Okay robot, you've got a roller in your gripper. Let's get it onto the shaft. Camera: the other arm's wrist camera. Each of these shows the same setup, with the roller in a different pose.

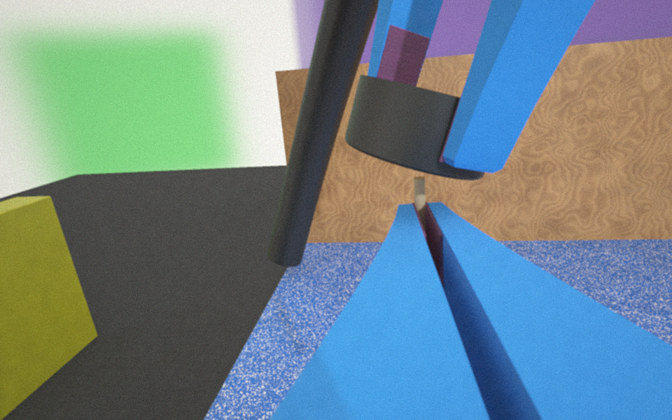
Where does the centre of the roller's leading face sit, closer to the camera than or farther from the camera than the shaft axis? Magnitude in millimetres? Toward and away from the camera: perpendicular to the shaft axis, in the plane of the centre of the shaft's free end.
closer, 1.4 mm
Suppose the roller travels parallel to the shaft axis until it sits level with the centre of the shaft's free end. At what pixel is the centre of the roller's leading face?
x=412, y=179

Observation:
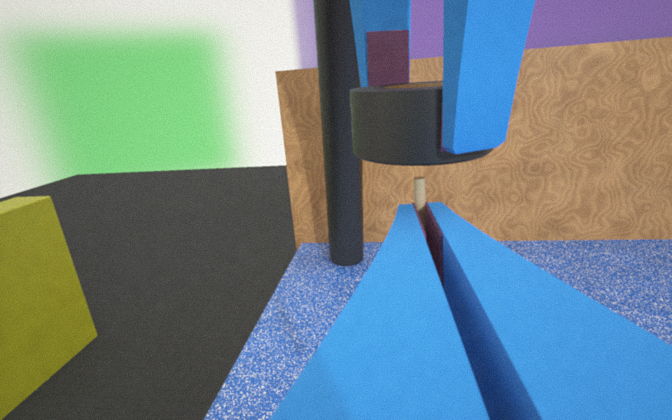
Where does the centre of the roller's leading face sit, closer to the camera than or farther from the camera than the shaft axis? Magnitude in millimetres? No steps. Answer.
farther, 4.2 mm
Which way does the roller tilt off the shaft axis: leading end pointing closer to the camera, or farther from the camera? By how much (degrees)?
farther, 1°
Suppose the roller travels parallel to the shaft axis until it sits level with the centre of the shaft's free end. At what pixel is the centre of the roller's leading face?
x=421, y=174

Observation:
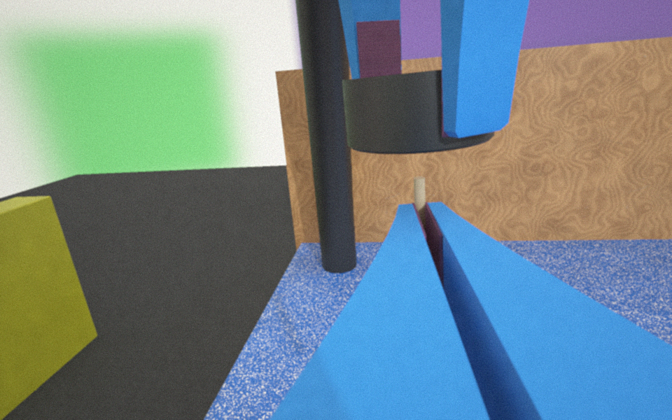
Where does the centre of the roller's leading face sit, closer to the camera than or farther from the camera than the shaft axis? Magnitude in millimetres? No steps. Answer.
0.0 mm
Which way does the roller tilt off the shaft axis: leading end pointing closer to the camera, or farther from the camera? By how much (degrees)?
0°
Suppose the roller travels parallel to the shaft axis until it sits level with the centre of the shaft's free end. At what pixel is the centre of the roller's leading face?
x=419, y=177

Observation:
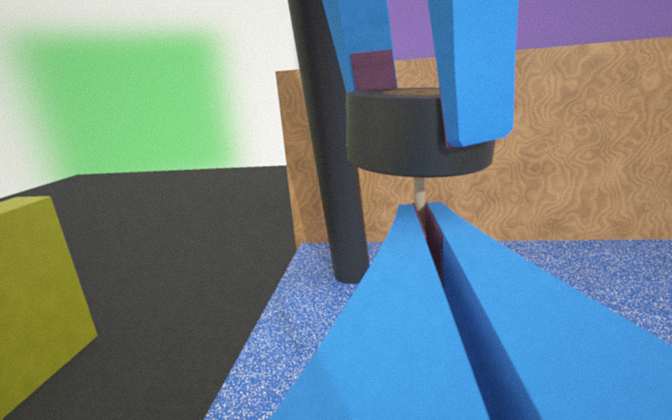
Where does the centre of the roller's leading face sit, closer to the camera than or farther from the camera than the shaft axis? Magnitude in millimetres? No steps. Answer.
closer, 1.6 mm
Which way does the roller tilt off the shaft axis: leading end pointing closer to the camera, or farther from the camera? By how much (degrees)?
farther, 1°
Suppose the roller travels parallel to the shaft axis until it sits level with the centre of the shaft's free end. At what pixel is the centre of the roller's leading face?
x=417, y=179

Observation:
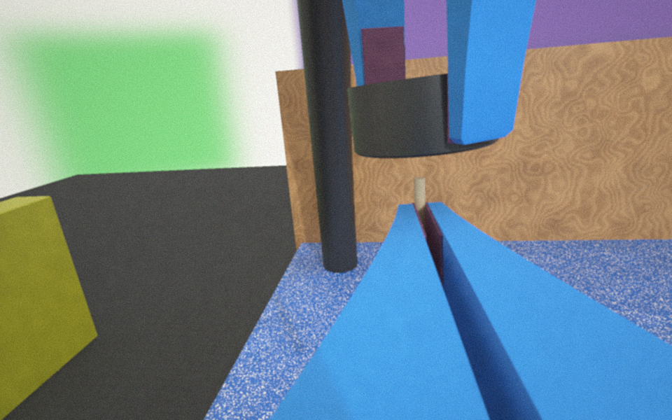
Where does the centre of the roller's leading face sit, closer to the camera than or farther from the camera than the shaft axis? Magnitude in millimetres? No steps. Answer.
farther, 1.1 mm
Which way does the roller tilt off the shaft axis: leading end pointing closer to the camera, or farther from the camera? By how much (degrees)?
closer, 2°
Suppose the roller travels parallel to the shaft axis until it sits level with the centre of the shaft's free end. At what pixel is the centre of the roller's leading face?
x=424, y=176

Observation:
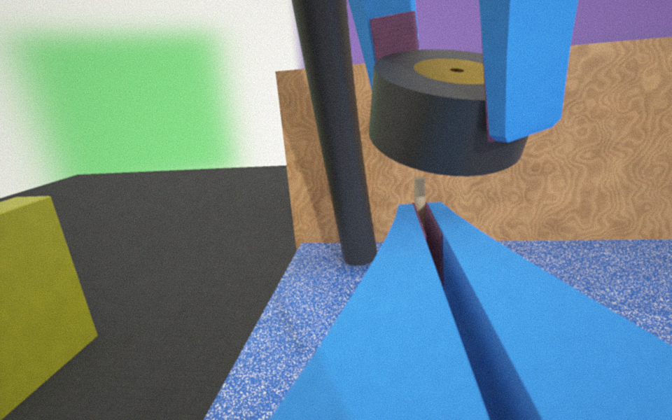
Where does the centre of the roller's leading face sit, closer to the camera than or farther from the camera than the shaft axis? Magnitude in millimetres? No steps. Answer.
closer, 4.1 mm
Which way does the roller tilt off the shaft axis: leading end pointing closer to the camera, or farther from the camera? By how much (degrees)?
farther, 16°
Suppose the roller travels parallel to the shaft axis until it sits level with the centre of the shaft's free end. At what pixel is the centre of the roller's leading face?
x=442, y=180

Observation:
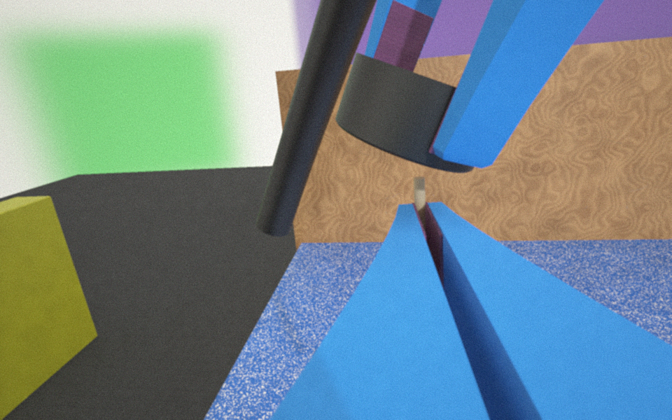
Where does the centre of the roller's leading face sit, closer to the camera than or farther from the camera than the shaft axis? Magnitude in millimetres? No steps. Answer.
closer, 3.6 mm
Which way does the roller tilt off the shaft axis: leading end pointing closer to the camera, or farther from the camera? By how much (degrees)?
0°
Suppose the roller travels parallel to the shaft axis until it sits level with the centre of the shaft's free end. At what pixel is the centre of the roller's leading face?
x=404, y=181

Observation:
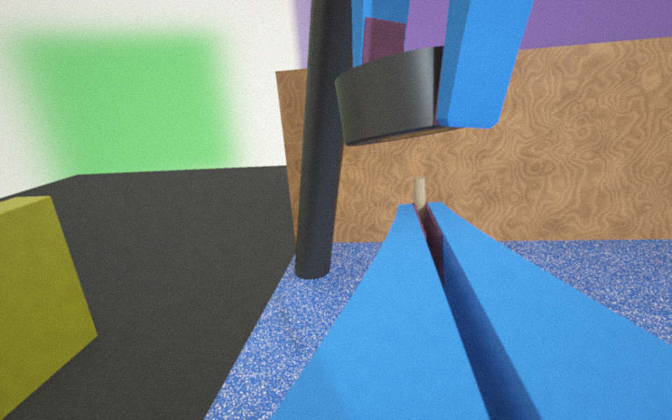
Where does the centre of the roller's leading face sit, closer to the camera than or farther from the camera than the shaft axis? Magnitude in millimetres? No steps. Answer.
farther, 1.7 mm
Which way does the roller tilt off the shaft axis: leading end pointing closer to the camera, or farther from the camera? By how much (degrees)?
closer, 11°
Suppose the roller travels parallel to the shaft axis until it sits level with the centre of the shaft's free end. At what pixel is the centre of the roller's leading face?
x=415, y=176
